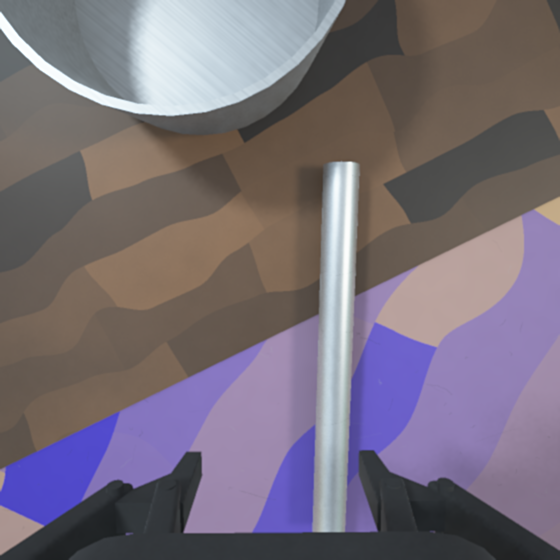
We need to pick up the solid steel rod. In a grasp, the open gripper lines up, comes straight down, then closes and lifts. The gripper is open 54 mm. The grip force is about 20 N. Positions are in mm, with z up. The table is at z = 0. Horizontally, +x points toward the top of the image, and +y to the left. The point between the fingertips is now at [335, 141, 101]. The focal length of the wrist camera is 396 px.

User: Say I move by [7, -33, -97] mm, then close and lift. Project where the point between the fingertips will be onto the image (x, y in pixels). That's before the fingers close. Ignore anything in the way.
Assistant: [336, 357]

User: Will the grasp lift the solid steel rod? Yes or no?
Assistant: Yes
